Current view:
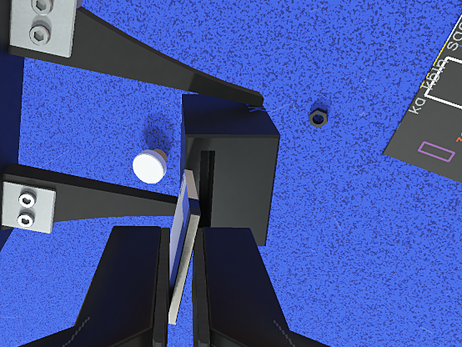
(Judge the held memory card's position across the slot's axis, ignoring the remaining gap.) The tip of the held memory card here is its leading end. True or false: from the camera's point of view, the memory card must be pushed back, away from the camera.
False
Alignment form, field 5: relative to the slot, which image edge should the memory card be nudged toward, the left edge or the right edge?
Right edge
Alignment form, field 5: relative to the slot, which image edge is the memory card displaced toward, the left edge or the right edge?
Left edge
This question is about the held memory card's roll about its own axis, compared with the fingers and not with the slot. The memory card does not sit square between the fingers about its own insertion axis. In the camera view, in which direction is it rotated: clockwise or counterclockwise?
Clockwise
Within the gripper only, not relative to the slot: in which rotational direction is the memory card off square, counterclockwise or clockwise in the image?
Clockwise
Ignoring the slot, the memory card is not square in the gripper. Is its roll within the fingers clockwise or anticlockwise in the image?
Clockwise
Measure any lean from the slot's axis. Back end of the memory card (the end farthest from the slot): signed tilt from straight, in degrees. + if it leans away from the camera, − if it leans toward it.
-12°
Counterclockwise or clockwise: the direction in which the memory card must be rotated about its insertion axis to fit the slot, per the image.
counterclockwise
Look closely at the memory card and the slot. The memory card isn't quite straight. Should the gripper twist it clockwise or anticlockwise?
anticlockwise
